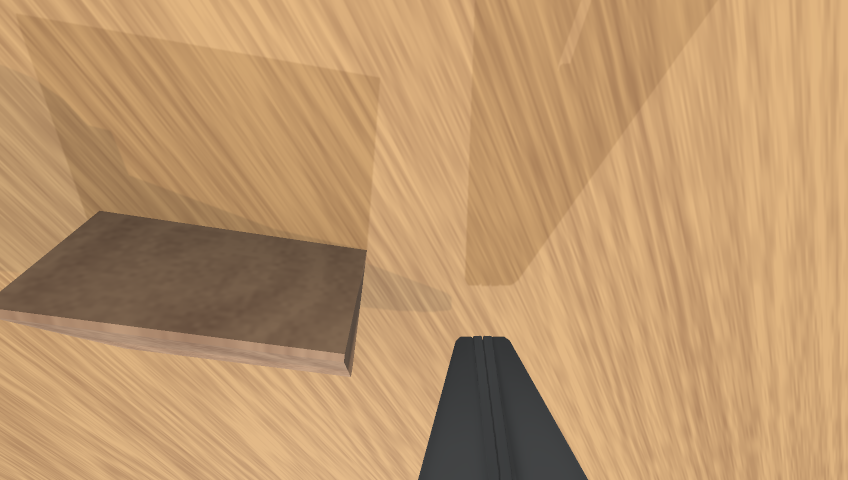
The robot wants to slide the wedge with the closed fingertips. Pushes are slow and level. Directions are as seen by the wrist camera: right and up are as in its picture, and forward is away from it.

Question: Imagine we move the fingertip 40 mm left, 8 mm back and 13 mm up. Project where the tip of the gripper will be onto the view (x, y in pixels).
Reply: [298, 290]

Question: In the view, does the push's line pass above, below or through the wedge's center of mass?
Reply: Above it

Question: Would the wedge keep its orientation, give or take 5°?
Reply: No

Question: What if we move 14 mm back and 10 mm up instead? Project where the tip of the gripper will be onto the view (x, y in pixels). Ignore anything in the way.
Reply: [490, 308]

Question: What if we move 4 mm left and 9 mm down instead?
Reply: [463, 383]
